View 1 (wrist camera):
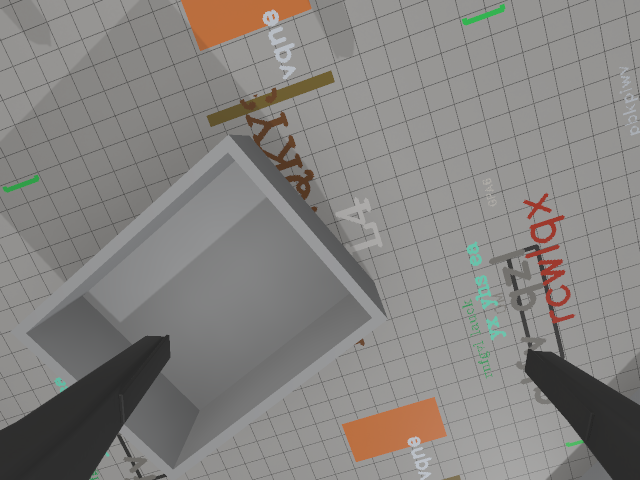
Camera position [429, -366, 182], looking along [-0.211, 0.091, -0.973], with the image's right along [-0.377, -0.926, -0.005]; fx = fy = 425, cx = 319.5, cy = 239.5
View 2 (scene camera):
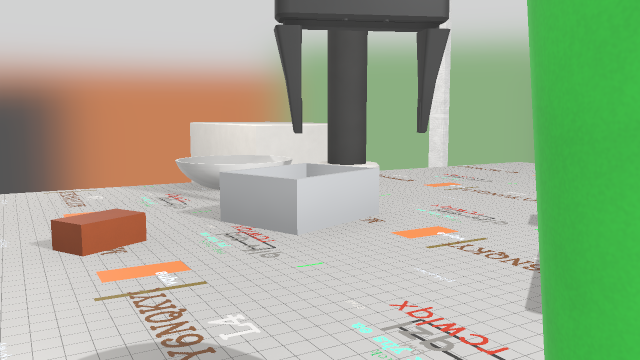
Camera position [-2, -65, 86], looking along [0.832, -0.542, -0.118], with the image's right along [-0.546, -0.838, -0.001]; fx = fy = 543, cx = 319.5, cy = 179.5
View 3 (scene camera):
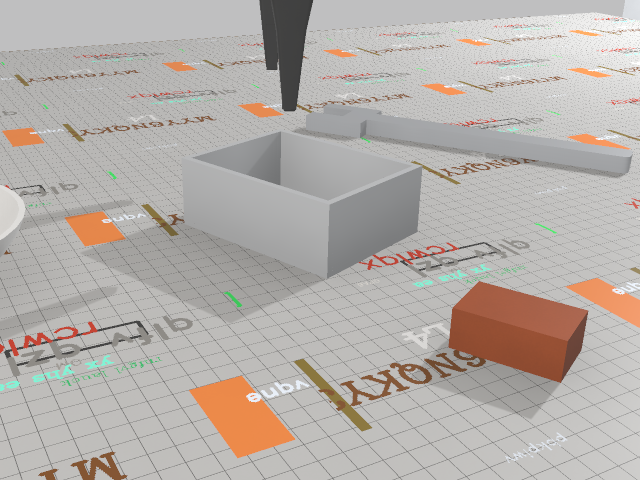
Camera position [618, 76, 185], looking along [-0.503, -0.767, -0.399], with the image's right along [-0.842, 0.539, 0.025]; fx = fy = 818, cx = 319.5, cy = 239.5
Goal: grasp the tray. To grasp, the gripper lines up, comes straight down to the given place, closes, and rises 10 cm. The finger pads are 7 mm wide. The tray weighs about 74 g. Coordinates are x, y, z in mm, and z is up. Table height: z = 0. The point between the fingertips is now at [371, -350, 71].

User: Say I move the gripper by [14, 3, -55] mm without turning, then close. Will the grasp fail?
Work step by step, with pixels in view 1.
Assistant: Open fingertips: [194, 256] and [445, 266]
Their height above the table: 16 mm
Way in: clear.
The fingers overlap it by 24 mm from their tips.
Width at the pads: 12 mm
Once gripped, the pads press on it head-on.
Weight: about 74 g
Center of mass: [215, 299], 57 mm horizontally from the middle of where it's gripped
The pads can hold that.
Answer: No.

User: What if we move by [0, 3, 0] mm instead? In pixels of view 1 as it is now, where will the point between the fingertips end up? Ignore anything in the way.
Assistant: [339, 356]

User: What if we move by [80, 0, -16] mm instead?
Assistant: [241, 85]

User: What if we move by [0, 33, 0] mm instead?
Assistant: [243, 391]

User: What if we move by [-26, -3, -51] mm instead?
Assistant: [371, 343]

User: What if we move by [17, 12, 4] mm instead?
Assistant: [285, 322]

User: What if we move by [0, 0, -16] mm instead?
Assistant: [345, 329]
